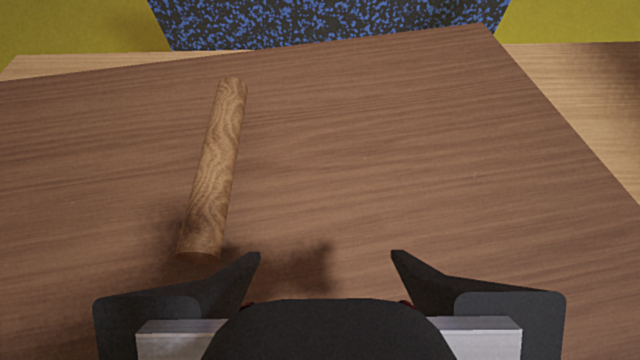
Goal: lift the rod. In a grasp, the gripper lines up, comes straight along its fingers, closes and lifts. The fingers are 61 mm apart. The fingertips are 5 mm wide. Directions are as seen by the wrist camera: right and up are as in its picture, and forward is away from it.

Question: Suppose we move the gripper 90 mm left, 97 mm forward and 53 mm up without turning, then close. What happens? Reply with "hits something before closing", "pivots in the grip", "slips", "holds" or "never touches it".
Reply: holds

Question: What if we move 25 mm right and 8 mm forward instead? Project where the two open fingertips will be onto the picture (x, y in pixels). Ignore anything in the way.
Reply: (314, 251) and (437, 249)

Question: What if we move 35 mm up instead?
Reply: (260, 182) and (390, 179)

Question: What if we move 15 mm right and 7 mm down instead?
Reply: (291, 270) and (421, 268)

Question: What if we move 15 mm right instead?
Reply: (292, 255) and (422, 253)

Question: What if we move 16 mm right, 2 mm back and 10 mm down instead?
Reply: (294, 278) and (426, 276)

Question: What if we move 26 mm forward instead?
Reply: (270, 243) and (379, 241)

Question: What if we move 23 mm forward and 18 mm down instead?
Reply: (269, 278) and (380, 276)
